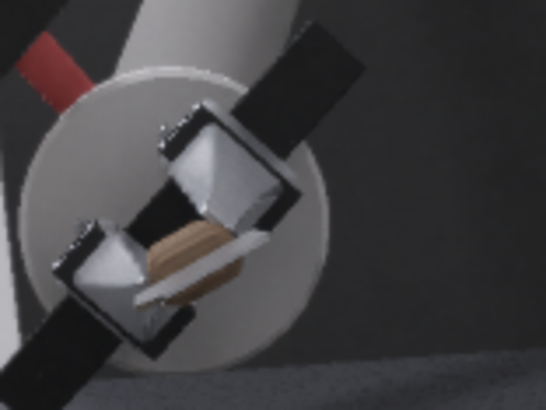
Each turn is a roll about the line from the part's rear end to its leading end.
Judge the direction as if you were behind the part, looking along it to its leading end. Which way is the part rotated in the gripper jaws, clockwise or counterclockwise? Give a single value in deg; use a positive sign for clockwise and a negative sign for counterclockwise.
-19
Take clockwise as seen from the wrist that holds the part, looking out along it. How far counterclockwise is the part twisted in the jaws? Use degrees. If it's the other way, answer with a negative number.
19
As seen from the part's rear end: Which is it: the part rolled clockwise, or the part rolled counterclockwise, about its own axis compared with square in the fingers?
Counterclockwise
